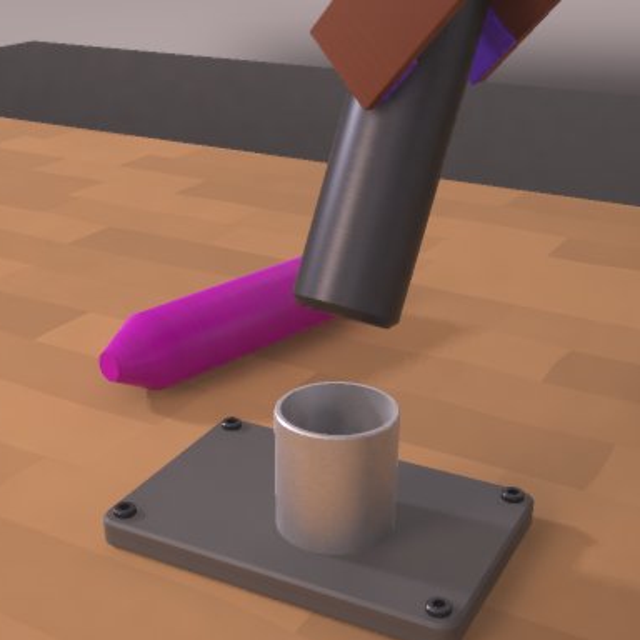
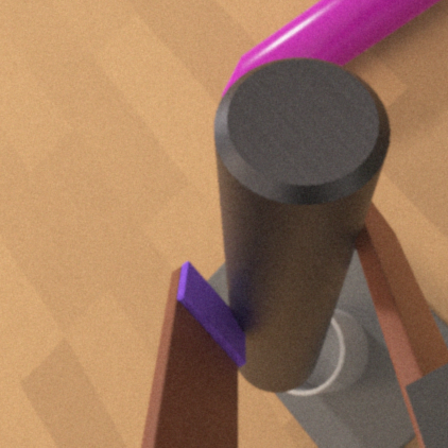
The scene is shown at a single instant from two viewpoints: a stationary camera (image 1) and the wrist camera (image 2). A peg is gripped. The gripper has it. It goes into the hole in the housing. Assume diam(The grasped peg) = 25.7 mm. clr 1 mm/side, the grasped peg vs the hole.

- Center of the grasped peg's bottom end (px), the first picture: (342, 316)
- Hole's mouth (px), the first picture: (337, 408)
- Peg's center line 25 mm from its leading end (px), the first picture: (372, 211)
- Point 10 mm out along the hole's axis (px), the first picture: (337, 370)
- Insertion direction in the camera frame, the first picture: [0.01, 0.89, 0.45]
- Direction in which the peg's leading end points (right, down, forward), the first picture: [-0.27, 0.96, 0.08]
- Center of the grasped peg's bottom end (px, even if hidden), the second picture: (275, 351)
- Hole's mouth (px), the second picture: (299, 348)
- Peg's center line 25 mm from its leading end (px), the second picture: (278, 326)
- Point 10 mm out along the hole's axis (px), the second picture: (289, 348)
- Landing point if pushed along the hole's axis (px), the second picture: (301, 351)
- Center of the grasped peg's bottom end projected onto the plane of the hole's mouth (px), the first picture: (341, 409)
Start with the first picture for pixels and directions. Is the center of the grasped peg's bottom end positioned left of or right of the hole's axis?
Right
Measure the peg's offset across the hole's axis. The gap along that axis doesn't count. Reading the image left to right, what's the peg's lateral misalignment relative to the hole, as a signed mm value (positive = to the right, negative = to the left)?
+1 mm
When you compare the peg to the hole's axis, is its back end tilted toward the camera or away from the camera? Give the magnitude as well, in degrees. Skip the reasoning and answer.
23 degrees away
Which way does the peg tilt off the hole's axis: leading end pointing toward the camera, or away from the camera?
Toward
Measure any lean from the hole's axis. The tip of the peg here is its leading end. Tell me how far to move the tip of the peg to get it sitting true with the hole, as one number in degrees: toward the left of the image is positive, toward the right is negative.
-15°
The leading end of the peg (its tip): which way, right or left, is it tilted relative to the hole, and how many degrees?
Left, 15°
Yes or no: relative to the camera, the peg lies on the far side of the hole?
No
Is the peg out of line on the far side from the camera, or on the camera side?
On the camera side, 1 mm.
